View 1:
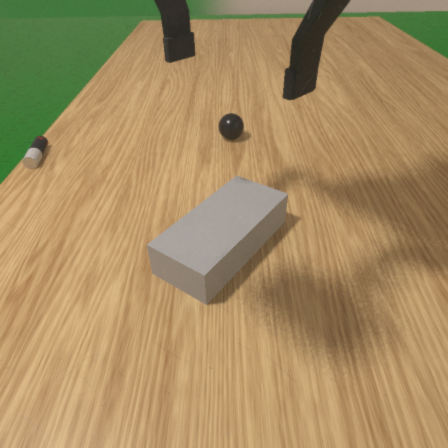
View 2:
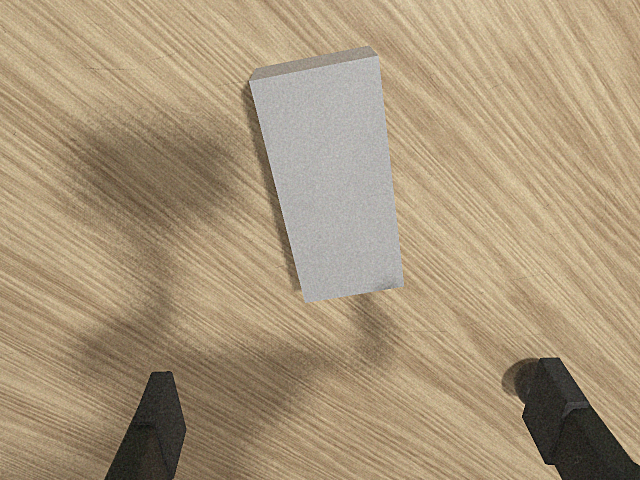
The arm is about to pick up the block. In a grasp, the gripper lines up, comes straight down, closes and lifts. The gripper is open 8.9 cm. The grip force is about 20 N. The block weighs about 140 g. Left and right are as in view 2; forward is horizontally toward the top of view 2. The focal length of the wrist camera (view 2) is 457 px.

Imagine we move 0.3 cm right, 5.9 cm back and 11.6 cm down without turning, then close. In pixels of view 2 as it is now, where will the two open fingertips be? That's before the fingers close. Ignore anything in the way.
(252, 302) and (417, 296)

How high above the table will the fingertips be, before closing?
1.2 cm

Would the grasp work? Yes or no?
No

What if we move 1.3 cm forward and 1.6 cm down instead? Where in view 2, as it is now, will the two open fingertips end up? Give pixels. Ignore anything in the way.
(186, 321) and (515, 310)

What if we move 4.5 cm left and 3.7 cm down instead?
(64, 312) and (342, 302)

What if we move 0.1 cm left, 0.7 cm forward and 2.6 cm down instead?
(194, 313) and (496, 303)

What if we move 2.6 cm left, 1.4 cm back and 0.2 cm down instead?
(91, 433) and (420, 421)
